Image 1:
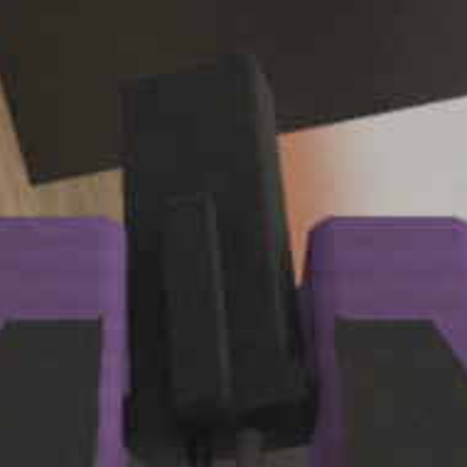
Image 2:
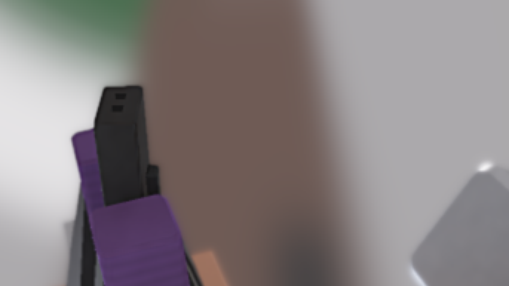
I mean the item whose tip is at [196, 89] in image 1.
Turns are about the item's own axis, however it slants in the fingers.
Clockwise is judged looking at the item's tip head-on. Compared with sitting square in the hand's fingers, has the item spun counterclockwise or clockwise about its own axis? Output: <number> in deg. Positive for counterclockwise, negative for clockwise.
-19

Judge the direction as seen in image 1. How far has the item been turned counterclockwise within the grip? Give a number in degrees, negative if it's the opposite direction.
19

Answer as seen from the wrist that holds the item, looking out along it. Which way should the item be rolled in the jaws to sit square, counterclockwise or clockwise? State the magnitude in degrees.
19° clockwise

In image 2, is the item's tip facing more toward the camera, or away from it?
Toward
